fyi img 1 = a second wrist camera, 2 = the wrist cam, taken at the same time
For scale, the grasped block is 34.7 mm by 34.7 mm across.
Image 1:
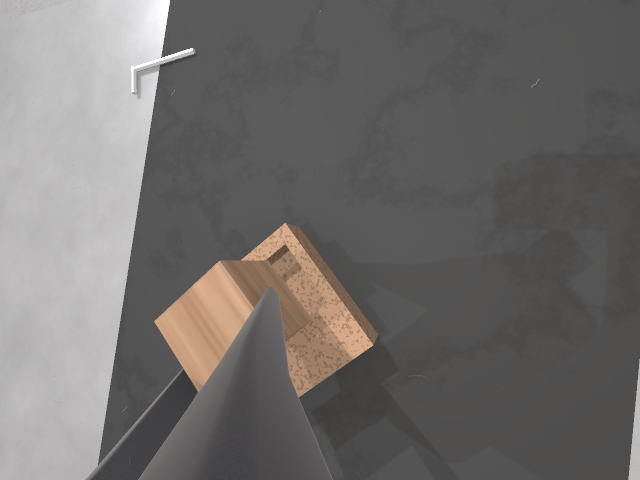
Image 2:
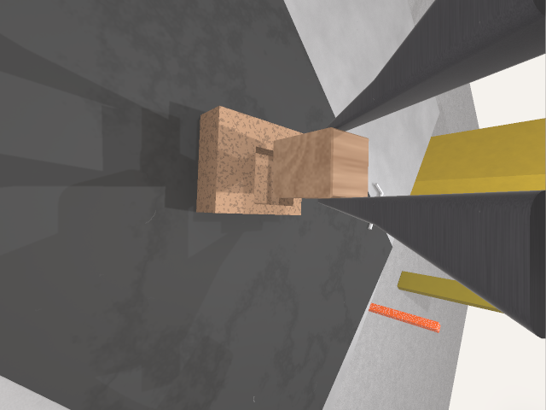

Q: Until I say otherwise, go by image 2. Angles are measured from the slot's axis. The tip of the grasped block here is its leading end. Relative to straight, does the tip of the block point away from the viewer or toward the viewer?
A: away
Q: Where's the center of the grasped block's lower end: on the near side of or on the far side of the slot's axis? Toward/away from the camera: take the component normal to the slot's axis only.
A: Near side
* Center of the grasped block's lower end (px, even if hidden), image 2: (292, 171)
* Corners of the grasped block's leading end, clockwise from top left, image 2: (273, 142), (309, 149), (308, 197), (273, 196)
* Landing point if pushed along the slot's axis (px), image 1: (282, 306)
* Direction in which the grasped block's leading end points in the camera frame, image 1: [0.26, 0.07, 0.96]
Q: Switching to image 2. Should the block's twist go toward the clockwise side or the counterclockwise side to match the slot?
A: clockwise
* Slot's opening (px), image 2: (275, 178)
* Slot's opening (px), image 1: (278, 294)
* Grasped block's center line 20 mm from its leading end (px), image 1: (244, 319)
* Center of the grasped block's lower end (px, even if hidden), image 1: (264, 312)
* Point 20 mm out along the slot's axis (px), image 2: (296, 176)
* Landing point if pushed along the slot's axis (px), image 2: (269, 174)
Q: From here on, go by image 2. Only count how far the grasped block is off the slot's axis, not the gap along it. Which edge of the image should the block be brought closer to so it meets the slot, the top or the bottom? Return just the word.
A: bottom
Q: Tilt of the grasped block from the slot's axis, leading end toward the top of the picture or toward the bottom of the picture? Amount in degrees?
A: 0.8° up
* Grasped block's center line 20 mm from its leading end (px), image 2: (316, 169)
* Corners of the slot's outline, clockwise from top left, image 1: (234, 286), (285, 243), (327, 303), (271, 345)
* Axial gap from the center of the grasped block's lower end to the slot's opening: 22.3 mm
